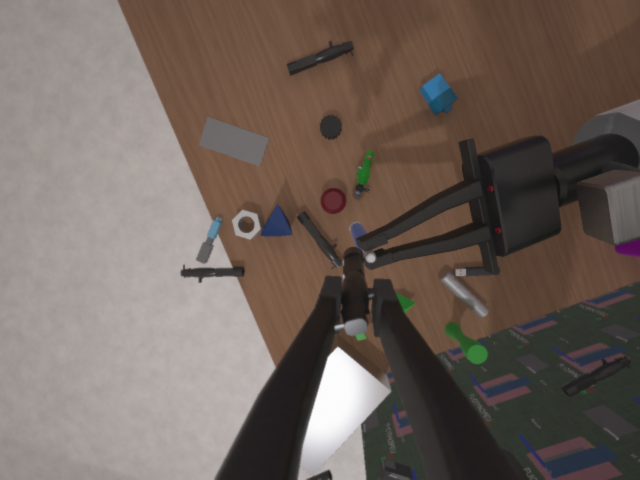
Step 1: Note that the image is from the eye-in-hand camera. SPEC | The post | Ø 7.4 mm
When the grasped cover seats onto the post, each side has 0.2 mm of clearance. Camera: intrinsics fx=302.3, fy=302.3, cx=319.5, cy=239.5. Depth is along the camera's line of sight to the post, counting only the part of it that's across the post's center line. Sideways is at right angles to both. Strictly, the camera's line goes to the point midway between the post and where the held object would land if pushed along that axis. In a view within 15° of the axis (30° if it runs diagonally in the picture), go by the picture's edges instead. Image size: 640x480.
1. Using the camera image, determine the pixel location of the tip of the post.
[371, 258]
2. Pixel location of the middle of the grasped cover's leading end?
[353, 256]
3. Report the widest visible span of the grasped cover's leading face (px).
21 px
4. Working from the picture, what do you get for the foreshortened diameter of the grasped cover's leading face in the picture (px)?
19 px
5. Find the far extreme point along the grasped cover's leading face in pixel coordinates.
[357, 265]
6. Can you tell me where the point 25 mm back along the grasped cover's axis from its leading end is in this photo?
[354, 271]
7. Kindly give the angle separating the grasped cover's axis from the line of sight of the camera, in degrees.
19.8 degrees
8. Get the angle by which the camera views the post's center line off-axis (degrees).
19.7 degrees
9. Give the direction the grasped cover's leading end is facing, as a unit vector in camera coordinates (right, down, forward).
[0.09, -0.29, 0.95]
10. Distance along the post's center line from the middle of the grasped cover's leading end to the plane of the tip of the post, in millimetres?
24.0 mm
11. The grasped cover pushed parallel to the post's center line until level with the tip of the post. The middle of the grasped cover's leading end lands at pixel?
[350, 246]
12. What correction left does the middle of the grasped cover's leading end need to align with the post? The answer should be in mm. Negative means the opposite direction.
-10.5
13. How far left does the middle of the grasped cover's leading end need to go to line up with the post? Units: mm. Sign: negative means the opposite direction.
-10.5
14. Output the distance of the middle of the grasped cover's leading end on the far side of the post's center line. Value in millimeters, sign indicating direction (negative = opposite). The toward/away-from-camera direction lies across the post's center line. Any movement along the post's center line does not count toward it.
-14.4
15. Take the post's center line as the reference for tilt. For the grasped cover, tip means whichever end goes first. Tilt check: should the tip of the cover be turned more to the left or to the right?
left
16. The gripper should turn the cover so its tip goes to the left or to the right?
So the tip goes to the left.
